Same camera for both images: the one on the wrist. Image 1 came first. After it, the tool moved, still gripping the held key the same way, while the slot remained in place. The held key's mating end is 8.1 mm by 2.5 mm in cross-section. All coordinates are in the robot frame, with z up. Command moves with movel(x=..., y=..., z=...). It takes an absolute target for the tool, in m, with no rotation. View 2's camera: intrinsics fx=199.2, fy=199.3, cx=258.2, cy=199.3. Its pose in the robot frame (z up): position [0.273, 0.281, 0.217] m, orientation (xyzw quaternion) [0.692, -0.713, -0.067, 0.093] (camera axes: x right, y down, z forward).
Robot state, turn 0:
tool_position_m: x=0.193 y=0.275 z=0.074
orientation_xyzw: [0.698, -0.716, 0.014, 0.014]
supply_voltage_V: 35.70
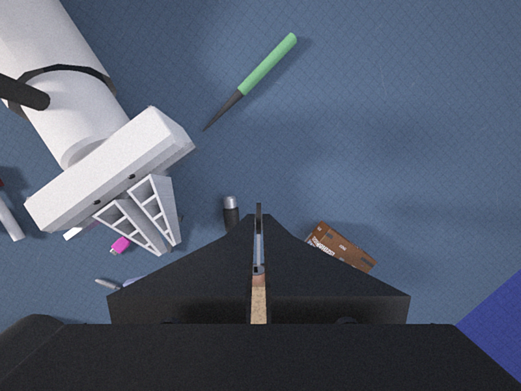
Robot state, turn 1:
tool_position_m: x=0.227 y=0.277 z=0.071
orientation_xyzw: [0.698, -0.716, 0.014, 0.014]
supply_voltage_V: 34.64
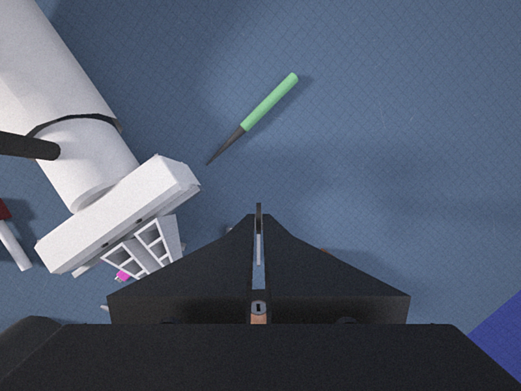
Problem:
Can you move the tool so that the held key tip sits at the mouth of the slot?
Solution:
movel(x=0.186, y=0.278, z=0.068)

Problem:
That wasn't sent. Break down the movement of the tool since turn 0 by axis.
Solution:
x=0.034 y=0.002 z=-0.003

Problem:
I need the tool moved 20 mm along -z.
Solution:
movel(x=0.227, y=0.277, z=0.051)
